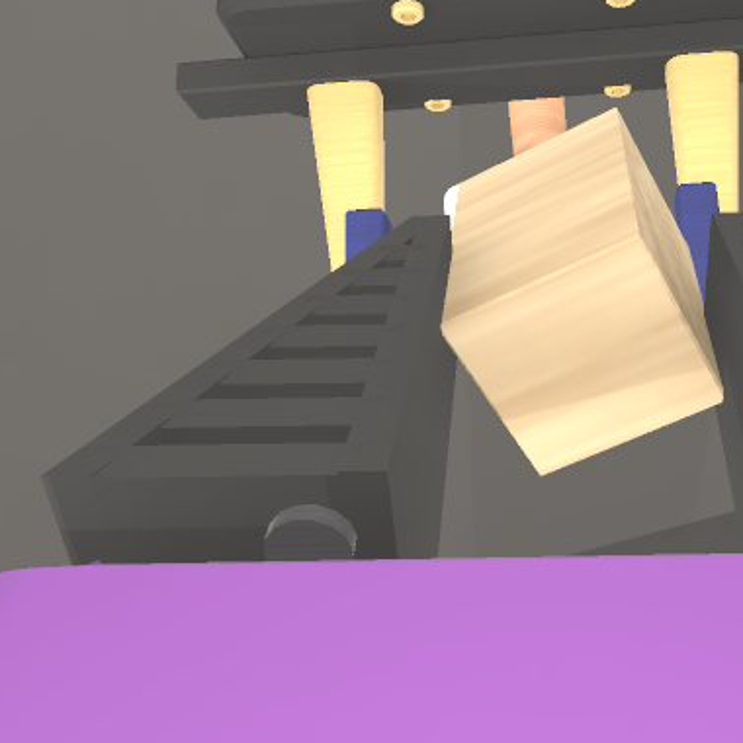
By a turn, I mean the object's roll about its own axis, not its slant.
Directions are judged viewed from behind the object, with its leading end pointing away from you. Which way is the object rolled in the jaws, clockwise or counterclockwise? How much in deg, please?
counterclockwise, 27 degrees
